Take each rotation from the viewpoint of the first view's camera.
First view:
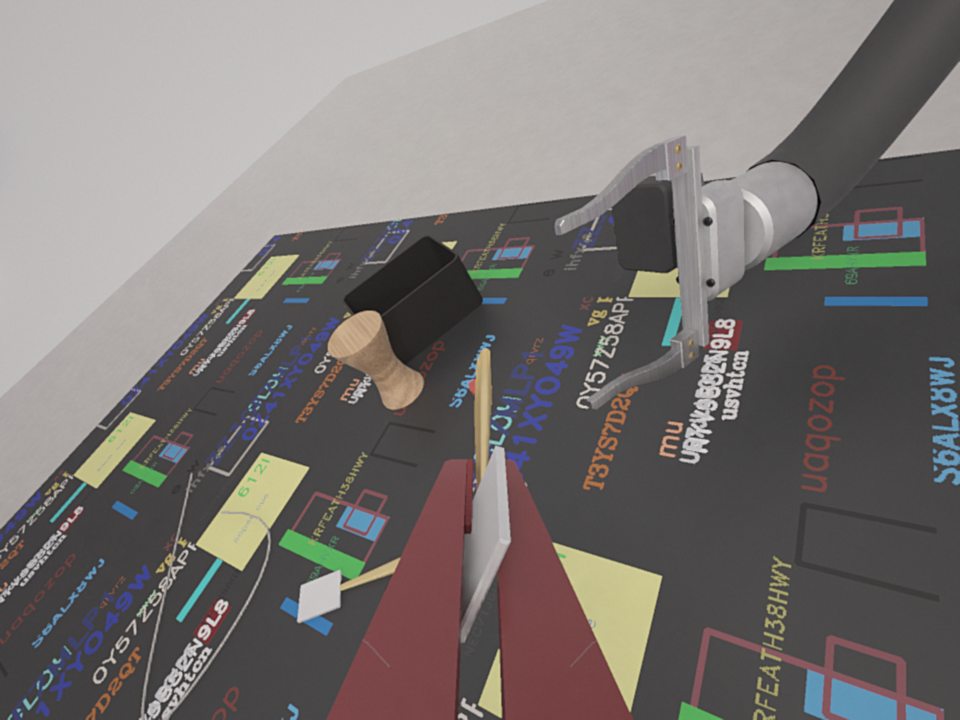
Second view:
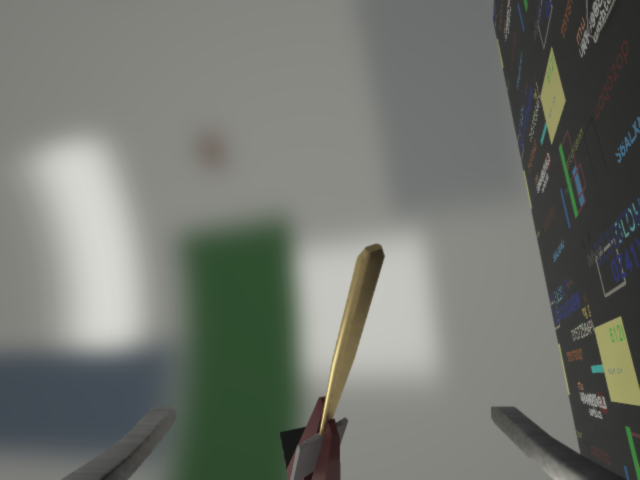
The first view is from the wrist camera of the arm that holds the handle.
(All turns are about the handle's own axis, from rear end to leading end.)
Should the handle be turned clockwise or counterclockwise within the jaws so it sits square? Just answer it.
counterclockwise
